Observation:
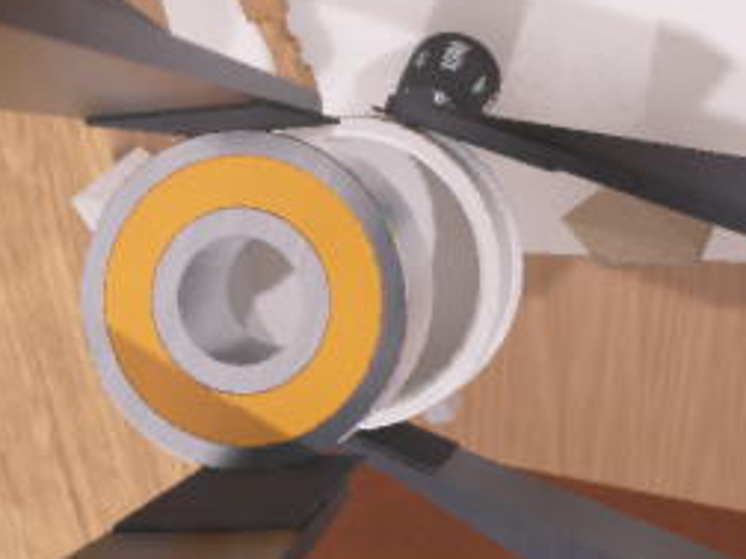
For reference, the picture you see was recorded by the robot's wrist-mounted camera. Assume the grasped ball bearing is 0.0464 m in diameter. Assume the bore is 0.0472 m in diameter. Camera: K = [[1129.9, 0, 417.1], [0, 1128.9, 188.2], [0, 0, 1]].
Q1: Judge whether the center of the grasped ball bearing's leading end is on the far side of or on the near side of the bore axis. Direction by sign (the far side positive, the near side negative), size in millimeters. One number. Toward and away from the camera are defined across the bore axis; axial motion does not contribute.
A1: +3

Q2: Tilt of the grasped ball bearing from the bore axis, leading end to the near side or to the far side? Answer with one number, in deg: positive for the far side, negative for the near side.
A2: 0

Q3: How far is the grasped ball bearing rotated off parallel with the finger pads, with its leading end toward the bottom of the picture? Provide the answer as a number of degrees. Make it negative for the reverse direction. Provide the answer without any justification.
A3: 0
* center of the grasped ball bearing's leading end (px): [281, 288]
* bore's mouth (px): [343, 272]
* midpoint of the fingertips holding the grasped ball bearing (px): [277, 293]
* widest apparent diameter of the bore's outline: 274 px
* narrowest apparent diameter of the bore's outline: 263 px
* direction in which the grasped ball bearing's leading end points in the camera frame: [0.19, 0.00, 0.98]
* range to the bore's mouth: 19.5 cm
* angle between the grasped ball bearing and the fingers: 0°
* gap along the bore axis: 26 mm
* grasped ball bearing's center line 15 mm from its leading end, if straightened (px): [248, 298]
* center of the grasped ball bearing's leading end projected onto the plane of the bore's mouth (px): [327, 275]
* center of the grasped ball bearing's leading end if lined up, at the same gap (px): [300, 285]
